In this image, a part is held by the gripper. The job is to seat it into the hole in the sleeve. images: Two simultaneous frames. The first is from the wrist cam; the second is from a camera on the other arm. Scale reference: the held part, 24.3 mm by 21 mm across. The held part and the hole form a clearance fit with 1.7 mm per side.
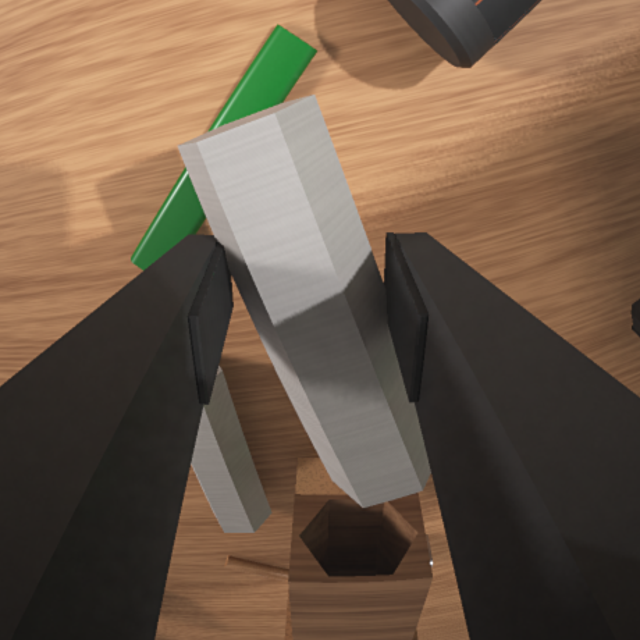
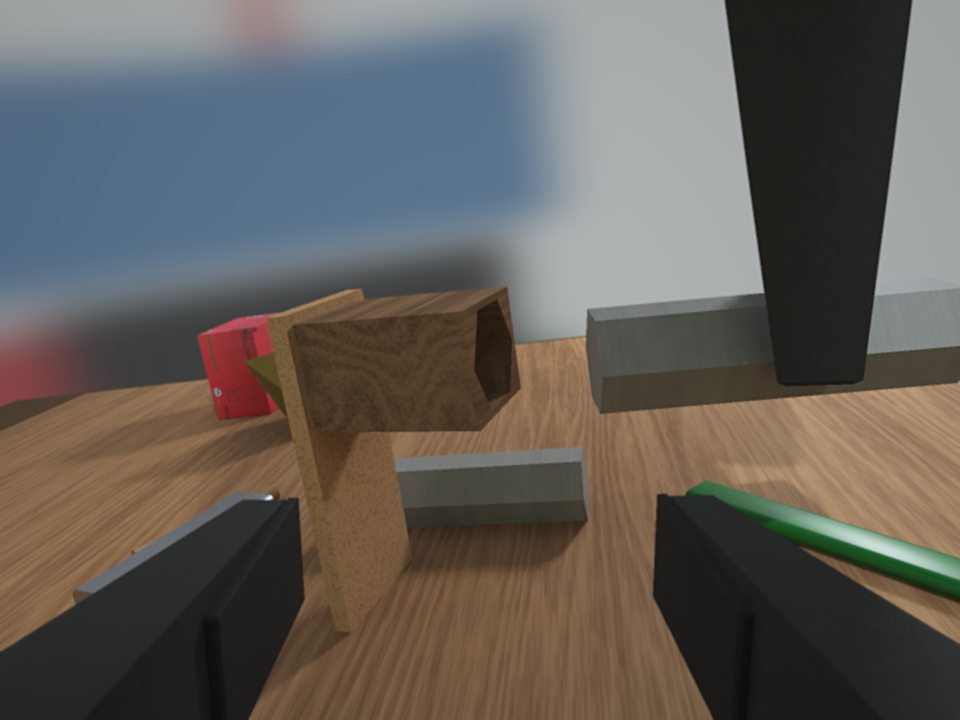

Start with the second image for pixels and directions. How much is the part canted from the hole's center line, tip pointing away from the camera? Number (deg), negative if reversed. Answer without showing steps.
-20.1

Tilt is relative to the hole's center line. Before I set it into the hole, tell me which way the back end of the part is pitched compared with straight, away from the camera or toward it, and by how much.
Away from the camera by 20.1°

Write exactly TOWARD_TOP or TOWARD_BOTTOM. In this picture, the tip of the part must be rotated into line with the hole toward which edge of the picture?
TOWARD_TOP

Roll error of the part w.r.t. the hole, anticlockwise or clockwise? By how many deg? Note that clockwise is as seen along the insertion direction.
2.1° anticlockwise

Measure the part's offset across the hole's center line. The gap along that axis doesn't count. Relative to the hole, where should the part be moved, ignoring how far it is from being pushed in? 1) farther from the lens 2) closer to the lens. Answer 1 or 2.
1

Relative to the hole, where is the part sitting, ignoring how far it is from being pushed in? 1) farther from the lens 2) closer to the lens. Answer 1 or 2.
2

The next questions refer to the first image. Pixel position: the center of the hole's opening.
[358, 535]

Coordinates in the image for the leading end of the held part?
[386, 465]

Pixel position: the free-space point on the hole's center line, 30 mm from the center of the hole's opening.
[365, 455]

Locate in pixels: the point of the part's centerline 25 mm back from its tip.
[349, 380]

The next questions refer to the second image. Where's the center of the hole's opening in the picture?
[494, 353]

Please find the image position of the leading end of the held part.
[593, 360]

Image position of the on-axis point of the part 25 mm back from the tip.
[705, 350]

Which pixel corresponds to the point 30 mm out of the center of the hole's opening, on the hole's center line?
[618, 347]

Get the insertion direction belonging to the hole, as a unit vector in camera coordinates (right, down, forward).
[-0.93, 0.05, 0.37]

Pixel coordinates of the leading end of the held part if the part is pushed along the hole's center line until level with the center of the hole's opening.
[489, 365]

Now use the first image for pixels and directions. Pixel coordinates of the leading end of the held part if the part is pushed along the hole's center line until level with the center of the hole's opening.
[378, 530]

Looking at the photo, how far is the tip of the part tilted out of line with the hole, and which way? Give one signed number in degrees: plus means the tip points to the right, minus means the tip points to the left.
20.2°
